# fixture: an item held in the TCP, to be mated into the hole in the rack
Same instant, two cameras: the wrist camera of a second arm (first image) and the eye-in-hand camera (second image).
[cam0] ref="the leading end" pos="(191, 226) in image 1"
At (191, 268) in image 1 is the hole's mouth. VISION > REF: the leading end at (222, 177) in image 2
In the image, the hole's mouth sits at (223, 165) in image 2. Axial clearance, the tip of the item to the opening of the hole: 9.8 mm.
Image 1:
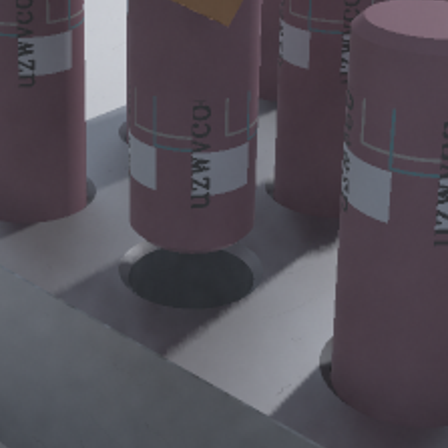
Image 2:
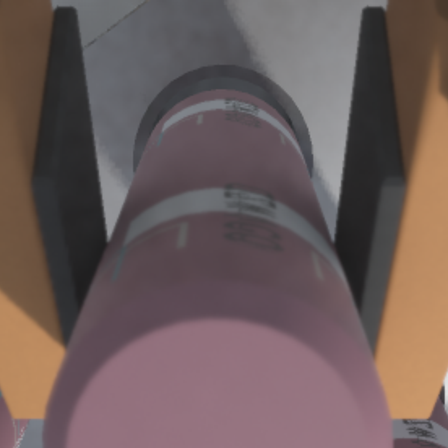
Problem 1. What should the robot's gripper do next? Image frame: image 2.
It's lined up and straight, so push it straight in.
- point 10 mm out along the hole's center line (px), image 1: (191, 225)
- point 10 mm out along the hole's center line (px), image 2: (222, 177)
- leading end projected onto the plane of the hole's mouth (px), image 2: (223, 165)
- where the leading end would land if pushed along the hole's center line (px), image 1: (191, 268)
